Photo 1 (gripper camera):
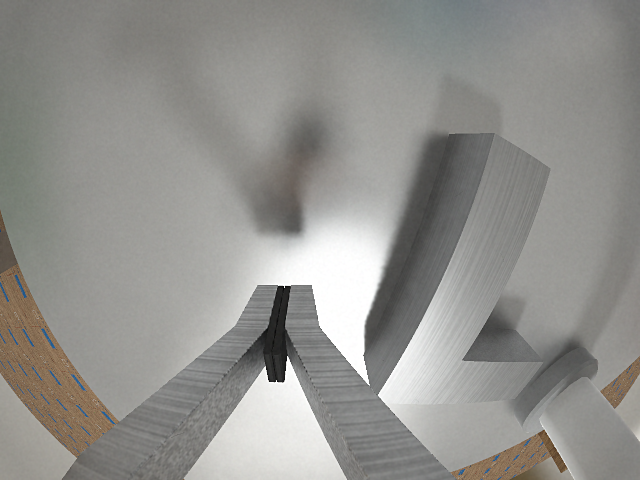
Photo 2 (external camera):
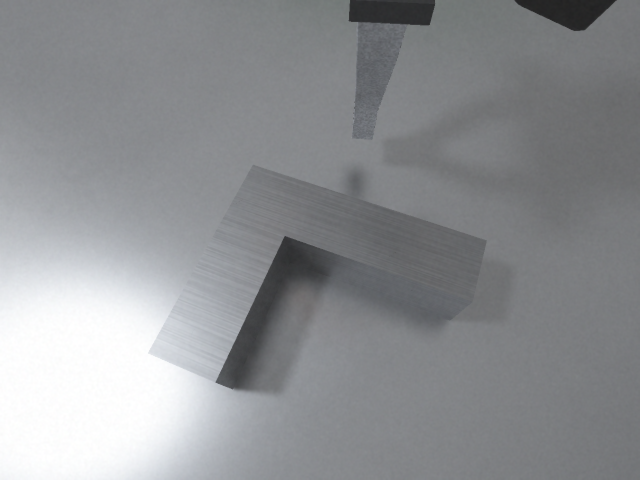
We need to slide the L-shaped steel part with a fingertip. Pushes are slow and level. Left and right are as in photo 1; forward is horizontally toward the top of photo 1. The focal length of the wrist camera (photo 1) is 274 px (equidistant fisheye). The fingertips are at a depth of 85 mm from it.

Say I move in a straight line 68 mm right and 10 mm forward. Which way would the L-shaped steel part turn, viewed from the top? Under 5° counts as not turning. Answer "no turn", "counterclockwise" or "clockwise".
clockwise

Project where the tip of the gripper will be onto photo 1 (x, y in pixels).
[483, 266]

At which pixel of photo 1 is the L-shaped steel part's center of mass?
[463, 318]
